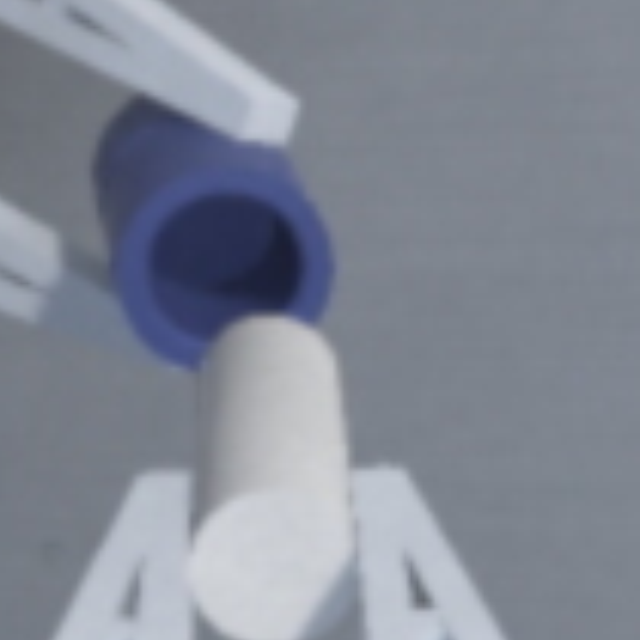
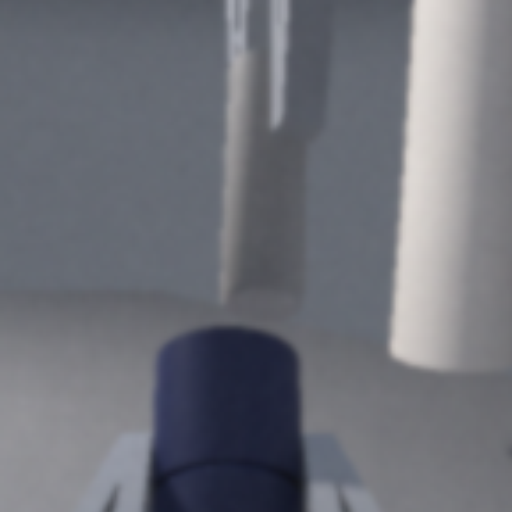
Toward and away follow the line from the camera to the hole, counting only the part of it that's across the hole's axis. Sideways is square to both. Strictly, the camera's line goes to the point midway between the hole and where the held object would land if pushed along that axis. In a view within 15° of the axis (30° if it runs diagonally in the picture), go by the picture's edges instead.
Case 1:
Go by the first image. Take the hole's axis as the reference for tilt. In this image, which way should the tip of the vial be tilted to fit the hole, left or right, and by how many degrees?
Left, 6.5 degrees
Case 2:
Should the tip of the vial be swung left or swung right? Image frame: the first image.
It should be swung left.
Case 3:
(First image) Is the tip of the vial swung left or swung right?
It's swung right.
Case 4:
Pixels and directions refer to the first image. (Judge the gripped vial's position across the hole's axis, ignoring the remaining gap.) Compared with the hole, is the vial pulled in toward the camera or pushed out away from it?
Pushed out
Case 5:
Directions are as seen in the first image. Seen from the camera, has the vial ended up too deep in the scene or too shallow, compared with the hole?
Too deep
